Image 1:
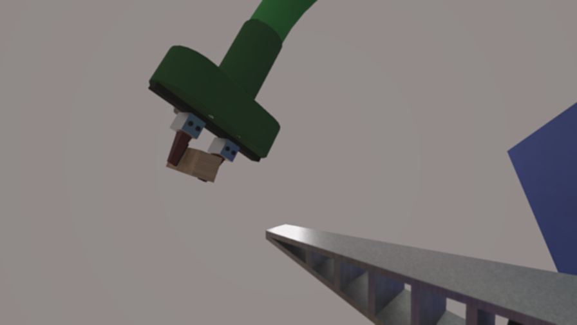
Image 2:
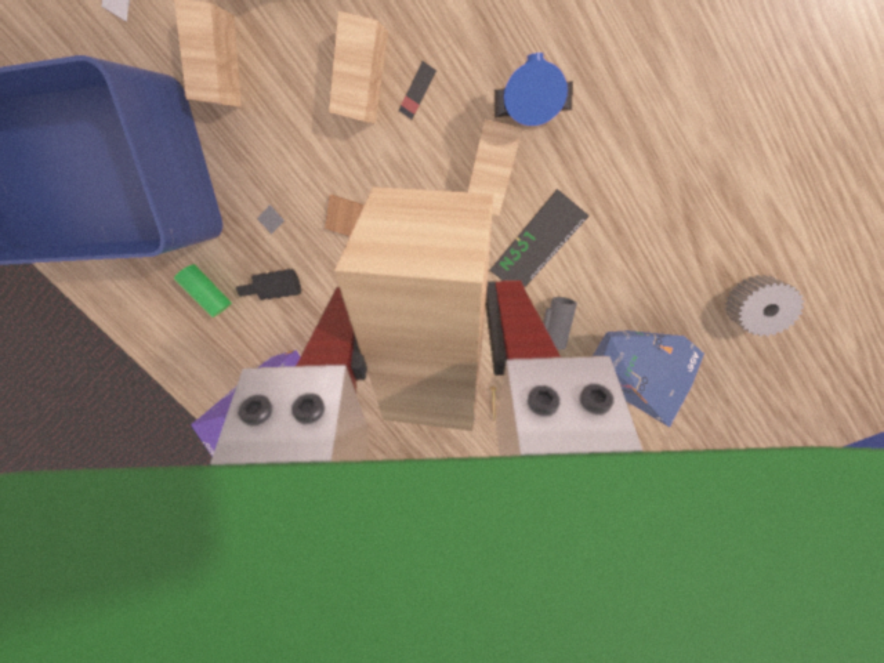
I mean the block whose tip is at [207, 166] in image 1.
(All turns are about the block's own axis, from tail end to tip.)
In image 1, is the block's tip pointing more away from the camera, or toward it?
Toward
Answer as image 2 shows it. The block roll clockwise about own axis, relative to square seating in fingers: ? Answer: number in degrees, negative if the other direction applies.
10
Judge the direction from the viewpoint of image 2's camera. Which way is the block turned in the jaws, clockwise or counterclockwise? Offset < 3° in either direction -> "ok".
Clockwise
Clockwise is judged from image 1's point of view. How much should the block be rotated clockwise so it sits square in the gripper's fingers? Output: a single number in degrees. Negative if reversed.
10
